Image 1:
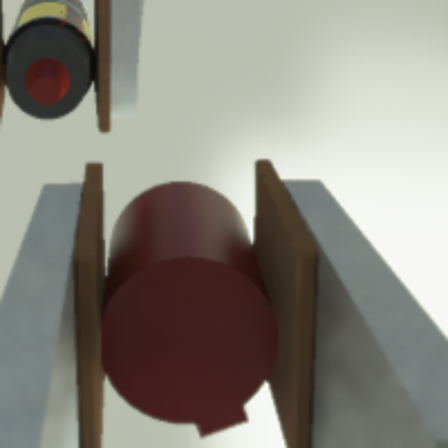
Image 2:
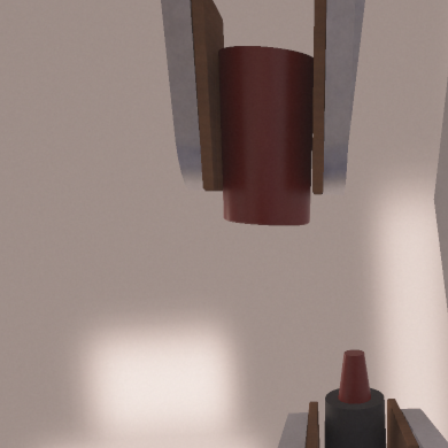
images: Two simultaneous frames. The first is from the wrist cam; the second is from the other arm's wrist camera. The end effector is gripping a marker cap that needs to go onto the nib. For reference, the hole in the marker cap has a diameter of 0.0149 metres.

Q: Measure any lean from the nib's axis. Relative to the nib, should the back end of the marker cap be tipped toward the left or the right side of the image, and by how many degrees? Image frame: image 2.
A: Toward the left side, 4.7 degrees
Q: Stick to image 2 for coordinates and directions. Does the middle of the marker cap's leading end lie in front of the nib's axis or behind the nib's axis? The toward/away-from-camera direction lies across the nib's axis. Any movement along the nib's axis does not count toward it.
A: Behind
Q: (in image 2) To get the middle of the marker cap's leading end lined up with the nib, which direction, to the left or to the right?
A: Right
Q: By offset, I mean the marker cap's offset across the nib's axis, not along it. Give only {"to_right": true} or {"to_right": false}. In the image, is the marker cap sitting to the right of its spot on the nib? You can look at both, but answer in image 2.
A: {"to_right": false}
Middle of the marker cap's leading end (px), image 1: (180, 248)
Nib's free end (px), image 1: (46, 91)
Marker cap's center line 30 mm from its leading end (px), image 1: (188, 341)
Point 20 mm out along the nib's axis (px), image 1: (43, 117)
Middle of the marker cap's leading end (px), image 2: (267, 221)
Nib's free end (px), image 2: (354, 352)
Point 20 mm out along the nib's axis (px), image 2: (352, 254)
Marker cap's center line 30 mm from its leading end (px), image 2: (267, 57)
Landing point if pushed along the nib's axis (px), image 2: (275, 333)
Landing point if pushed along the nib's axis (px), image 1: (162, 196)
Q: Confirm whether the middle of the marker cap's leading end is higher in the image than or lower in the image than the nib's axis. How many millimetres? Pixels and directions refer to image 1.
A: Lower, 17 mm
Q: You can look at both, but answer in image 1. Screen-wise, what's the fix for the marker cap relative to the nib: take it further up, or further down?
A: Take it further up on the screen.
